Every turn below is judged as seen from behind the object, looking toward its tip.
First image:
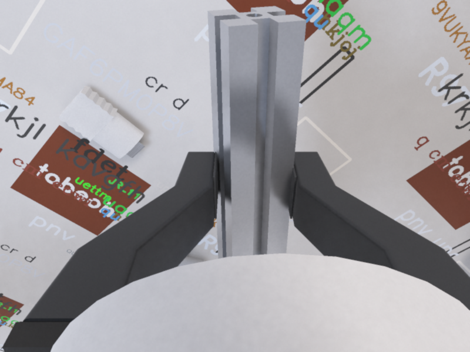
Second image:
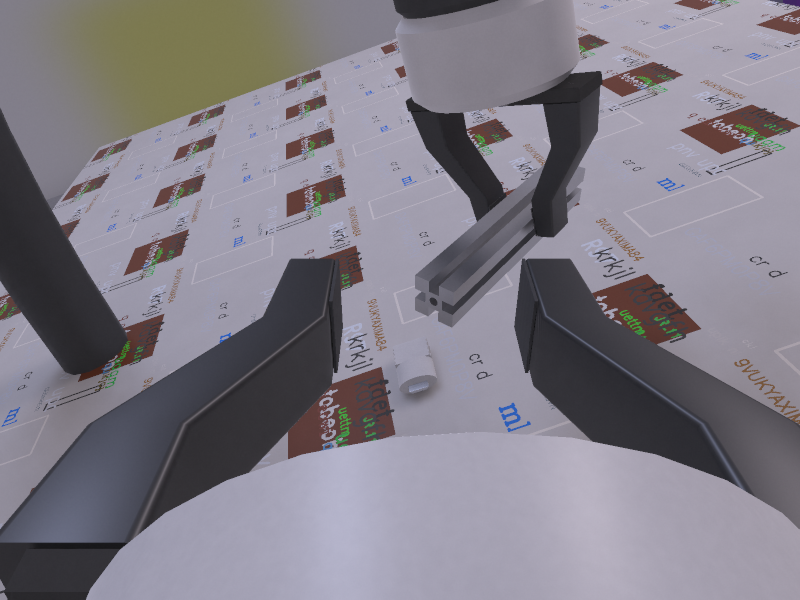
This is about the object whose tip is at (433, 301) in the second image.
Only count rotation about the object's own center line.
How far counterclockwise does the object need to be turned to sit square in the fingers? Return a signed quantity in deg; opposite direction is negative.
-18
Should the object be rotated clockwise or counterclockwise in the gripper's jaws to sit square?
Clockwise
